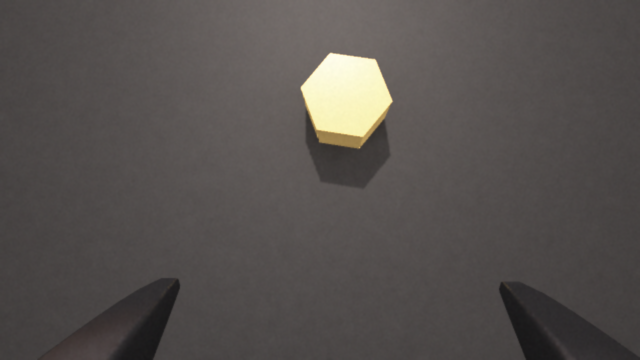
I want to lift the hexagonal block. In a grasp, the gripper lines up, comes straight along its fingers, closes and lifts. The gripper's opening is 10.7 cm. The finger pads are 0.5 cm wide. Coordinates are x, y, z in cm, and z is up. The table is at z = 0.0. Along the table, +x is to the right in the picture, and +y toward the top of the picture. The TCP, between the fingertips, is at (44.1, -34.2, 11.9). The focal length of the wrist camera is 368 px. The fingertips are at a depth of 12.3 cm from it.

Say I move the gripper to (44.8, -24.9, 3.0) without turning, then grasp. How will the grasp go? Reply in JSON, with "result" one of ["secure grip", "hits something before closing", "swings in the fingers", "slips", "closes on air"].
{"result": "secure grip"}

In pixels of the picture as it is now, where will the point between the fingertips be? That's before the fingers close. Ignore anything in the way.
(347, 101)

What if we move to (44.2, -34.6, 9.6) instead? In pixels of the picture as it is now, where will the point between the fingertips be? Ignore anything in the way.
(340, 283)

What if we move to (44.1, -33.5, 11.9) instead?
(336, 263)
